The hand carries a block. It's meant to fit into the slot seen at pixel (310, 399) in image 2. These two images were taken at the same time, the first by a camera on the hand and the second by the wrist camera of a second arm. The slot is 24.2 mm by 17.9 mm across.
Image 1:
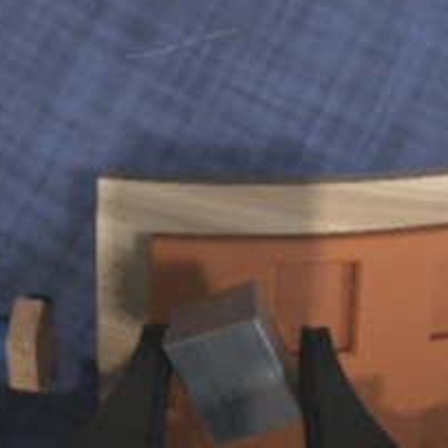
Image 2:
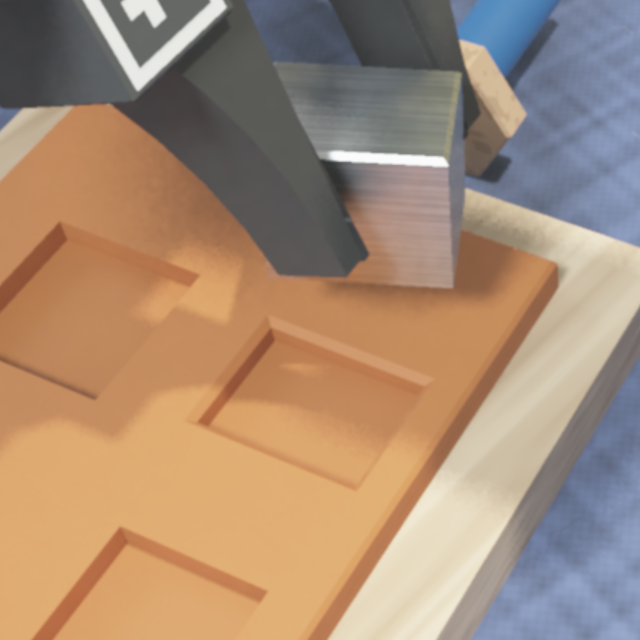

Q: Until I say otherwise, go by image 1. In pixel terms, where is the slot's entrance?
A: x=314, y=313
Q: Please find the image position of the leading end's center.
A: x=236, y=338
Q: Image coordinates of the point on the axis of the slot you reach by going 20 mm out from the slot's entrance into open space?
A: x=331, y=350
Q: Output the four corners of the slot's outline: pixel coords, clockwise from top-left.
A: x=275, y=267, x=356, y=263, x=351, y=354, x=272, y=359
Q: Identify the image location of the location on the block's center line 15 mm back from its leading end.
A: x=235, y=369
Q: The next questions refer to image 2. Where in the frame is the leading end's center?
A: x=369, y=239
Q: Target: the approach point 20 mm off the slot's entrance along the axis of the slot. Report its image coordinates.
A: x=284, y=299
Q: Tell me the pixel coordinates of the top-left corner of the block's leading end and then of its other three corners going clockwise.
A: x=294, y=193, x=460, y=202, x=448, y=287, x=274, y=278
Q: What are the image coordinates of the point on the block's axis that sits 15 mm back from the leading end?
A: x=361, y=151
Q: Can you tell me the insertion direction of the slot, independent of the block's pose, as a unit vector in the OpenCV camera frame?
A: [0.02, 0.60, 0.80]
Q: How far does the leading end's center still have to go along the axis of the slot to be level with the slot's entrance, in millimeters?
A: 13.5 mm
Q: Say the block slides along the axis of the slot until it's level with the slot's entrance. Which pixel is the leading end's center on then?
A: x=382, y=306
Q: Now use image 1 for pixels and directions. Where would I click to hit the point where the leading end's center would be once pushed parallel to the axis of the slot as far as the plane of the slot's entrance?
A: x=232, y=313
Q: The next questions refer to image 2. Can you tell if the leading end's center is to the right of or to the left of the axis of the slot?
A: right
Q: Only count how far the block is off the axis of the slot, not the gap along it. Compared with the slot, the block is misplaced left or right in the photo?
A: Right
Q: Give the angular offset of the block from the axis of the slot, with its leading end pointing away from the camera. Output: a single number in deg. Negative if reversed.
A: -2
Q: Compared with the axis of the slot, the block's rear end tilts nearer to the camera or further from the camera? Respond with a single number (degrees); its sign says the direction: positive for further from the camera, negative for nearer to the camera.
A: +2
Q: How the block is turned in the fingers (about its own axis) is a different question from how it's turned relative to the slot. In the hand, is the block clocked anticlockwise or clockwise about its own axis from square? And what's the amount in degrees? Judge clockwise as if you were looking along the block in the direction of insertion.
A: anticlockwise, 23°
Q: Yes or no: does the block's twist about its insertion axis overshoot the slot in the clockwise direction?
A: No
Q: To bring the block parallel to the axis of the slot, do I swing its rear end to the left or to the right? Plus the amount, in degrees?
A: left, 4°
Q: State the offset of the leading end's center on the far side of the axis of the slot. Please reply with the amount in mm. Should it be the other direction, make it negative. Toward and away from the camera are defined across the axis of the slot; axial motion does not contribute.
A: +13.3
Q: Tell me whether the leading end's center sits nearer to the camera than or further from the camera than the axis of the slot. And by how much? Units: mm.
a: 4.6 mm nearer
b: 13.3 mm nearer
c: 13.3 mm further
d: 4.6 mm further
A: c
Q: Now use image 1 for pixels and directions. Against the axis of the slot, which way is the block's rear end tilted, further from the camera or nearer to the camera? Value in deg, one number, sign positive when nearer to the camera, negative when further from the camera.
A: +3
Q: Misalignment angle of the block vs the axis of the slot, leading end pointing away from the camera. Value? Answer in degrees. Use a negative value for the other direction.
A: +3
